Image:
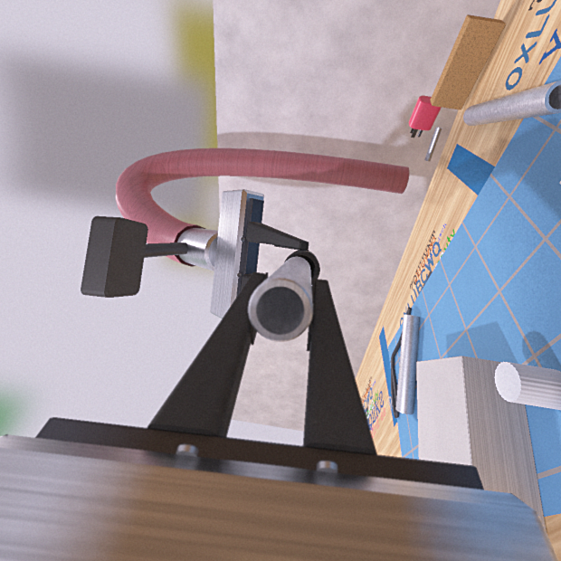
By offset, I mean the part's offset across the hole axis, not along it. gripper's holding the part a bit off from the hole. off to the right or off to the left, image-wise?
to the left

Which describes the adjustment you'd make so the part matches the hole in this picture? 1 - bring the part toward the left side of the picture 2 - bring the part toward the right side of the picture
2

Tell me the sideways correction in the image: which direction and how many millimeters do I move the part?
Right, 3.5 mm
